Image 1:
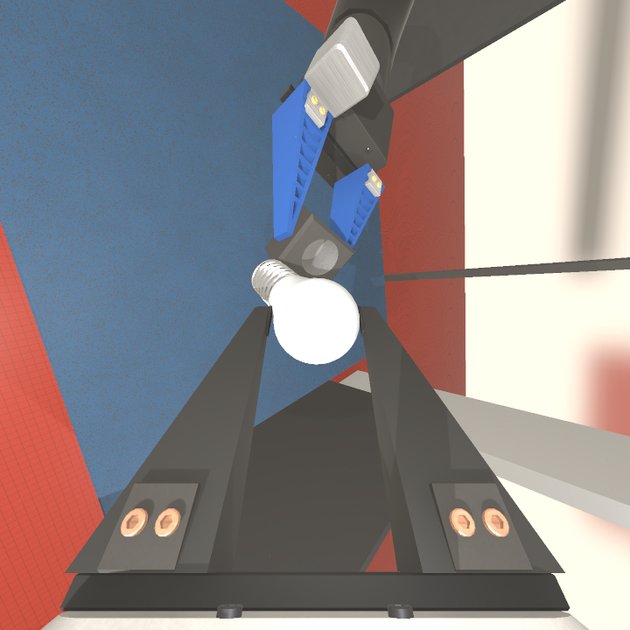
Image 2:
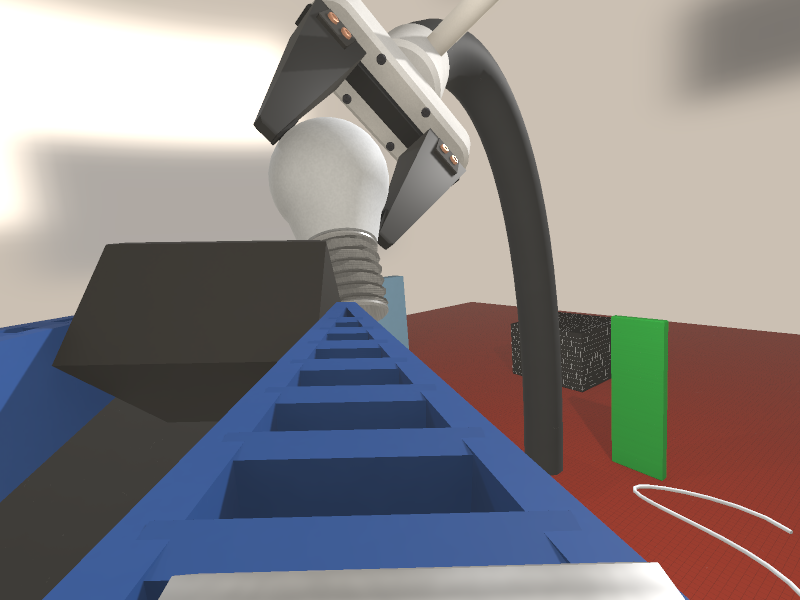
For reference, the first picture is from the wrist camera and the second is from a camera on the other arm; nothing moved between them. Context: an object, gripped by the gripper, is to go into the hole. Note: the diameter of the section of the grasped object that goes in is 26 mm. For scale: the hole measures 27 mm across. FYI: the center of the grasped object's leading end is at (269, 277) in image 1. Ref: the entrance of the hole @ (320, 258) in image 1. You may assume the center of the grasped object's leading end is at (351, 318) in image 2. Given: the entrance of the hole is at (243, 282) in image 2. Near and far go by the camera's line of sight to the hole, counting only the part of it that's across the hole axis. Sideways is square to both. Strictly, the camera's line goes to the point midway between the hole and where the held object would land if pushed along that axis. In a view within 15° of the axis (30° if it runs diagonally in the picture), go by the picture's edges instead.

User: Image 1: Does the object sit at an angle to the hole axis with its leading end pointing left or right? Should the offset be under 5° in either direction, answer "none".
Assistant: left

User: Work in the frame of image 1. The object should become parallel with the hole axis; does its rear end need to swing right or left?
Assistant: left
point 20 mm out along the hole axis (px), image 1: (332, 271)
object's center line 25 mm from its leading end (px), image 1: (288, 294)
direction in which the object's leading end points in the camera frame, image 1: [-0.57, -0.51, 0.64]
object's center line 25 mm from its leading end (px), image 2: (340, 250)
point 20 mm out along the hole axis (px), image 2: (256, 222)
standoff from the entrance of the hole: 4.5 mm
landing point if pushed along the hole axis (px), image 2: (350, 330)
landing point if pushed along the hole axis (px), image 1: (267, 273)

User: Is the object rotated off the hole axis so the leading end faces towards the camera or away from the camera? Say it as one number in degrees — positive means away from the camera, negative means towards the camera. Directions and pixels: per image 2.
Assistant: 8

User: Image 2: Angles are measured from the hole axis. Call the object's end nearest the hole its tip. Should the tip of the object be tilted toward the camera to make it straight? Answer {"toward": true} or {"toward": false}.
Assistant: {"toward": true}

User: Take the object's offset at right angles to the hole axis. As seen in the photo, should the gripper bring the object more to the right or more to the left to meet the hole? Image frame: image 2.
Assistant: It should bring it more to the left.
